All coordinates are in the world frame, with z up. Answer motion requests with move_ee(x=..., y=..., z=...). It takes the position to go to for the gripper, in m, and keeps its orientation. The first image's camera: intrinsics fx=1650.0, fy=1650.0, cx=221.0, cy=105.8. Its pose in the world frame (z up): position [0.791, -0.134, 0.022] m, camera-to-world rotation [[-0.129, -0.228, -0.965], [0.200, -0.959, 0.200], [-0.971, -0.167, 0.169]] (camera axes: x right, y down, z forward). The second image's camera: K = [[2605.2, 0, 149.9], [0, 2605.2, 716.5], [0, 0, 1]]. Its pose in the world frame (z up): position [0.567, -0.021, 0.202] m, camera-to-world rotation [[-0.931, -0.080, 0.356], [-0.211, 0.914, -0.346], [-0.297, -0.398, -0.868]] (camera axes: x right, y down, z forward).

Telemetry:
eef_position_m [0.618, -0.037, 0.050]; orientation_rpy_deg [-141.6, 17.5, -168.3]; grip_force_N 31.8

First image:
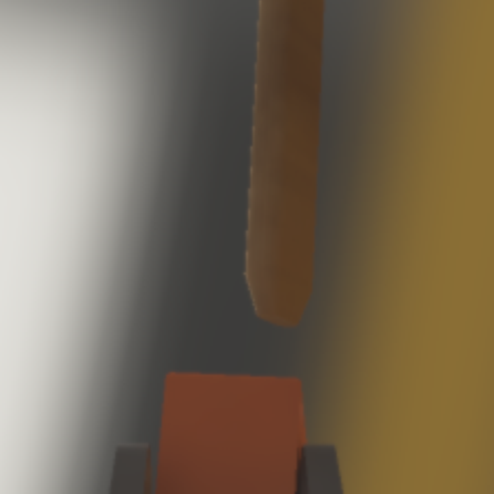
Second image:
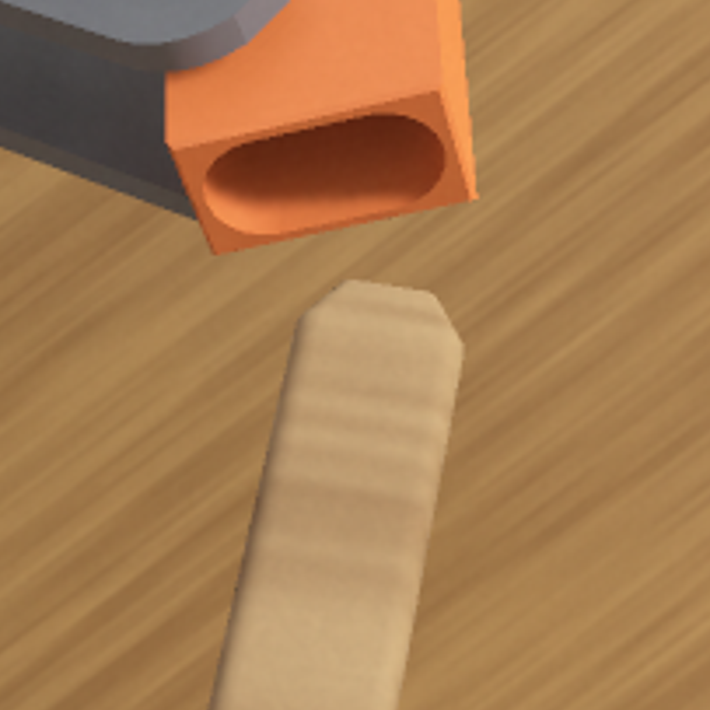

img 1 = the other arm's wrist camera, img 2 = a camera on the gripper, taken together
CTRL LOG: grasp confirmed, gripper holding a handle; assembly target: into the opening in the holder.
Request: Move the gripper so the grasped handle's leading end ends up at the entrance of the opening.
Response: move_ee(x=0.625, y=-0.047, z=0.051)
